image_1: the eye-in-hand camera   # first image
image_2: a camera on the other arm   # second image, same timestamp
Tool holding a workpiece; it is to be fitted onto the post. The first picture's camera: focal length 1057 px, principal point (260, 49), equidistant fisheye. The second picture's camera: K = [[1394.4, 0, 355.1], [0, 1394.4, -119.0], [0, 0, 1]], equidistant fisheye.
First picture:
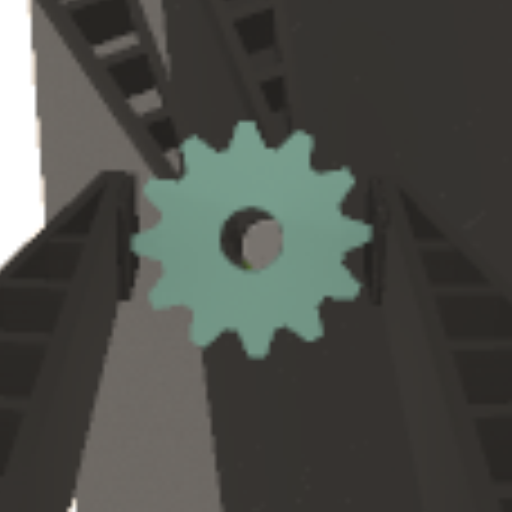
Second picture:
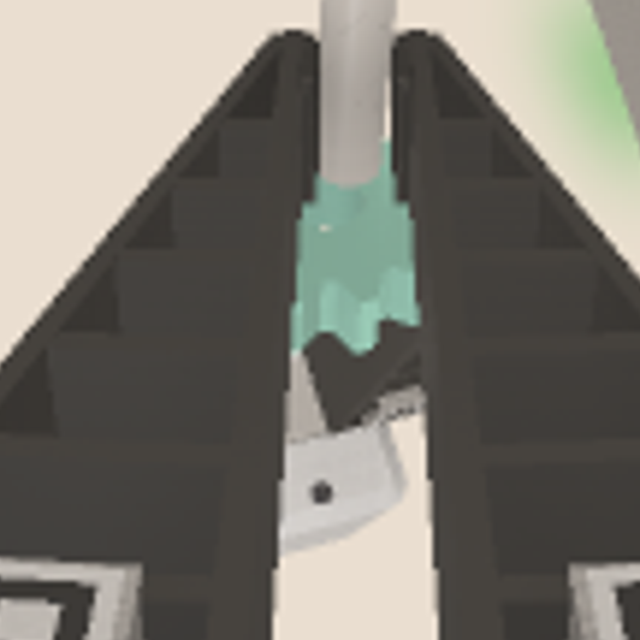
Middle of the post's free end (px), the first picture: (269, 246)
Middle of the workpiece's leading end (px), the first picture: (251, 239)
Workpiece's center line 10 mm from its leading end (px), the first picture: (251, 239)
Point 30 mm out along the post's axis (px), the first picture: (272, 247)
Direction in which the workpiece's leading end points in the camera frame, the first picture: [-0.01, 0.18, 0.98]
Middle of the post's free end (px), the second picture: (345, 166)
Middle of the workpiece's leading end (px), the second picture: (325, 200)
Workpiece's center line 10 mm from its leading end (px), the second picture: (322, 251)
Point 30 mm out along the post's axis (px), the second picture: (333, 313)
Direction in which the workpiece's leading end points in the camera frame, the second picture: [0.07, -0.86, -0.50]
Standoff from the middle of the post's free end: 4.4 mm
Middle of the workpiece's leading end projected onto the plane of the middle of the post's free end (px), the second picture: (327, 177)
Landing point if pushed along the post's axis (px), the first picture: (251, 239)

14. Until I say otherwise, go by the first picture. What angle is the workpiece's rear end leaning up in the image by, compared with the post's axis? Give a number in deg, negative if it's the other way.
0

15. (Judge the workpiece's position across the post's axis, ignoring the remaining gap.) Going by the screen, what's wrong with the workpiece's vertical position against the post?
It's high

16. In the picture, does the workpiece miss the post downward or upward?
It misses upward in the picture.

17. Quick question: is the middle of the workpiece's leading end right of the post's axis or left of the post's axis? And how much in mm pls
Left, 3.1 mm

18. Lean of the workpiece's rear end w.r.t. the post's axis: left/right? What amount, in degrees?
0°
